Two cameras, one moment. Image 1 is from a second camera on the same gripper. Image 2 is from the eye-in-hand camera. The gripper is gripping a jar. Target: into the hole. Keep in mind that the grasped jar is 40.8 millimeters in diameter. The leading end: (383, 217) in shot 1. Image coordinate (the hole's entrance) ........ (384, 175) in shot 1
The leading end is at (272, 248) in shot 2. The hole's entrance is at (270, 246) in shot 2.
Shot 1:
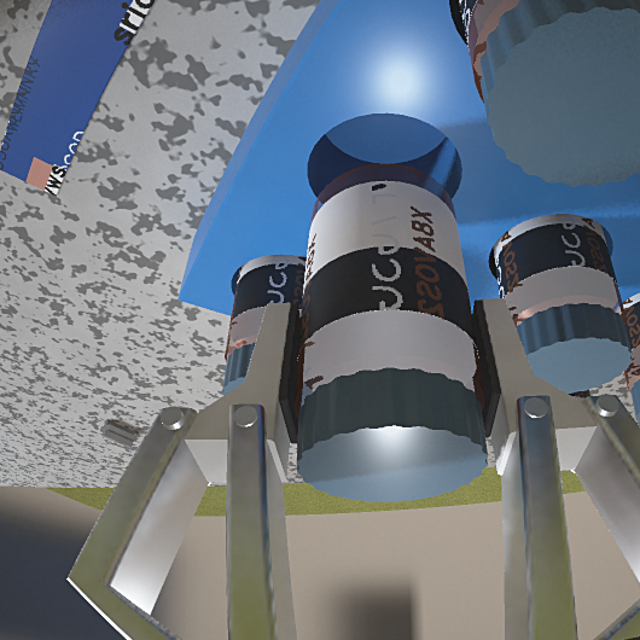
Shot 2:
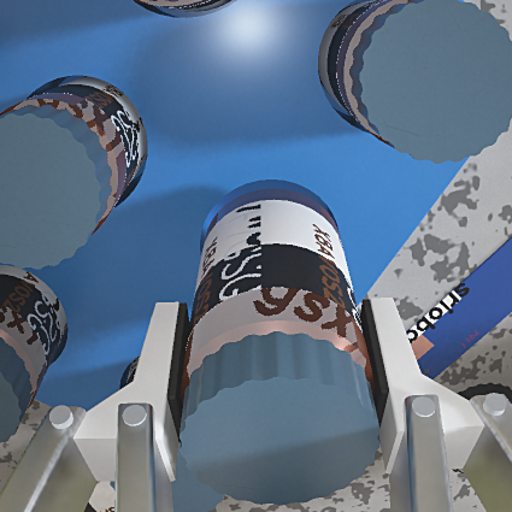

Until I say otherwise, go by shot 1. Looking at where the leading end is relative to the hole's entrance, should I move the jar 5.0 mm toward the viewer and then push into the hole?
Not yet. Swing the jar's back end 6° away from the viewer, pivoting on its leading end. Then make that move, and guide it straight in.
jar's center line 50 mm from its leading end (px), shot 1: (388, 362)
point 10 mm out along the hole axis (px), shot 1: (383, 199)
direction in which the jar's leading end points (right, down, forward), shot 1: [-0.08, -0.81, 0.58]
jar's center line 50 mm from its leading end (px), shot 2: (276, 359)
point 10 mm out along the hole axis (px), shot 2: (271, 259)
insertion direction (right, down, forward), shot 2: [-0.12, -0.56, 0.82]
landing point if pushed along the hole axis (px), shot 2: (270, 232)
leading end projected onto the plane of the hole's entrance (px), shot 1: (384, 187)
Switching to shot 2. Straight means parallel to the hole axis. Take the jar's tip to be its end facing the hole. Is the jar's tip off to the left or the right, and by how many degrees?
The right, 2°
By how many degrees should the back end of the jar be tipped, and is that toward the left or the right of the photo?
2°, toward the right.
